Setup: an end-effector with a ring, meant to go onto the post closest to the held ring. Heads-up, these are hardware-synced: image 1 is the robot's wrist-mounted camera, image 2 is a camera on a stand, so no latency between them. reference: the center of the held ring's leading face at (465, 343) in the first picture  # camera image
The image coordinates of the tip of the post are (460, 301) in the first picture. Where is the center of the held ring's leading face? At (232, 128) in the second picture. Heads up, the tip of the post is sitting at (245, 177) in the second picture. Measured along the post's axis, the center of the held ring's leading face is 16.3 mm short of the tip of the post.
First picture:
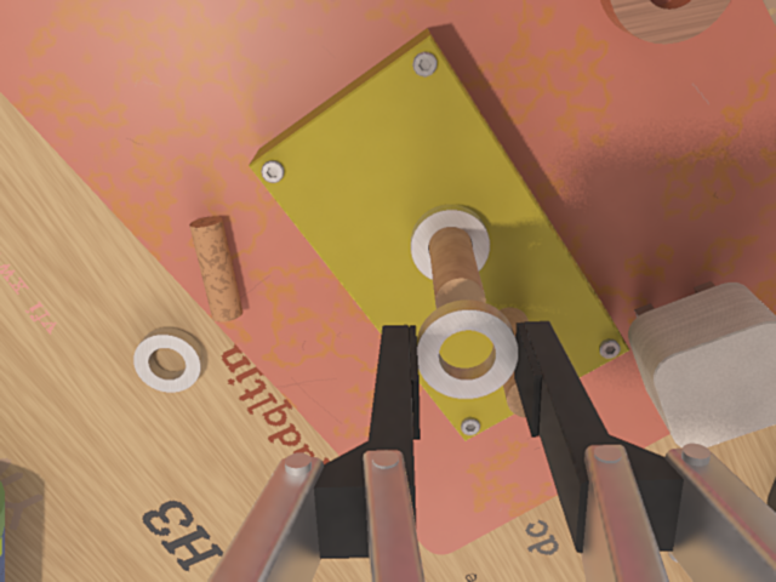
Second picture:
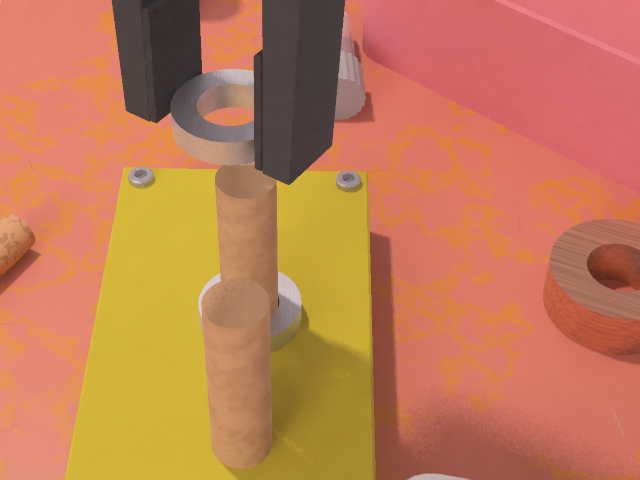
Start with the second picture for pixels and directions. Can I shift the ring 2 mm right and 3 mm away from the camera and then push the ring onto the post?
Yes. It's already straight, so go ahead.
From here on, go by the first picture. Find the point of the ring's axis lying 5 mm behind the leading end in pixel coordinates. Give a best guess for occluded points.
(466, 353)
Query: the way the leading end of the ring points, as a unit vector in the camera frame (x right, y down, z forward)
[0.01, -0.42, 0.91]
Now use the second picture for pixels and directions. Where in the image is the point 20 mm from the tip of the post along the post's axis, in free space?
(243, 104)
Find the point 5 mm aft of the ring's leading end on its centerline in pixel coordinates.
(231, 108)
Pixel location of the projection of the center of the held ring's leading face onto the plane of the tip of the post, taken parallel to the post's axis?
(234, 187)
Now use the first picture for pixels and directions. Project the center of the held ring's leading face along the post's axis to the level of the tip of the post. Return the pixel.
(460, 314)
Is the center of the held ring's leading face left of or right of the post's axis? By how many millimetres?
Left, 1 mm
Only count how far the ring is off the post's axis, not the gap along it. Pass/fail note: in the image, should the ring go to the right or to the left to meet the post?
To the right
